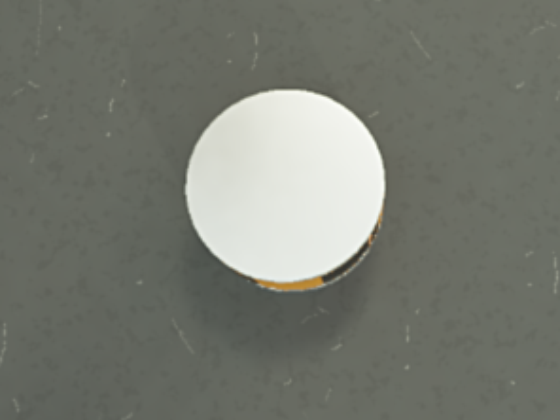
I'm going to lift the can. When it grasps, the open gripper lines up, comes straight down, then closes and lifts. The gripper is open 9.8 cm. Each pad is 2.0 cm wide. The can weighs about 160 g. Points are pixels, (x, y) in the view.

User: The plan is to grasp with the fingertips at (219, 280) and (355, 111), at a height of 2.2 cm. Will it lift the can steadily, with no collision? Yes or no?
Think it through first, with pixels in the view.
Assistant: Way in: clear.
The fingers overlap it by 1.3 cm from their tips.
Width at the pads: 8.4 cm
Once gripped, the pads press on it head-on.
Weight: about 160 g
Center of mass: (289, 193), 0.1 cm horizontally from the middle of where it's gripped
The pads can hold that.
Answer: Yes
